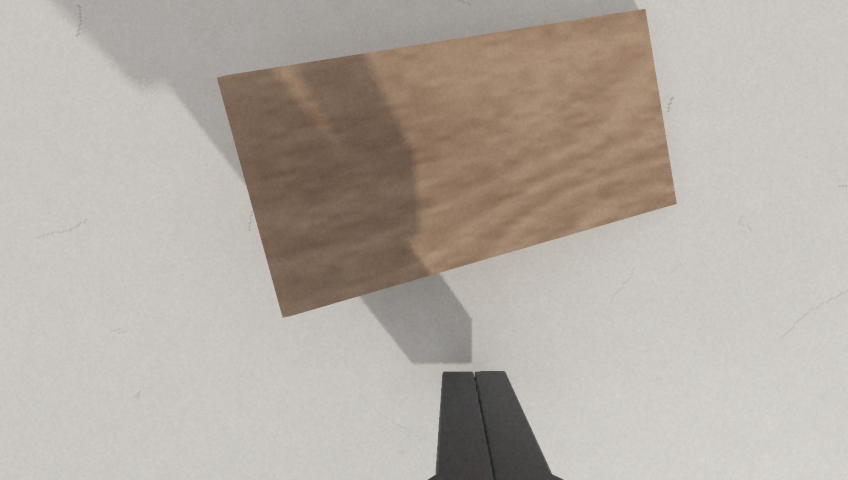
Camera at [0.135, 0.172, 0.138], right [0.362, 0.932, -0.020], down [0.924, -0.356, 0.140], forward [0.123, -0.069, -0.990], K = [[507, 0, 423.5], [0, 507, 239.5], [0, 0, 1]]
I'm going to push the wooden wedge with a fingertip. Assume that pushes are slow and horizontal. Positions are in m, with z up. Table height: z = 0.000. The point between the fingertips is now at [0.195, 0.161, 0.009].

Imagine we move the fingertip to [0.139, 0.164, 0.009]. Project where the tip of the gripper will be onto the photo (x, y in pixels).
[409, 194]

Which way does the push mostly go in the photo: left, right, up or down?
up

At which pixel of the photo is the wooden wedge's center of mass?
[422, 163]

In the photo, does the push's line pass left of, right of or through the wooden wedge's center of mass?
Left of it

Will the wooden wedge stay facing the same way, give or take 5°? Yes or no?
No

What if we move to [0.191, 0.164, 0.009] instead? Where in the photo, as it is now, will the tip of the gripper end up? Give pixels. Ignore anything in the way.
[481, 377]
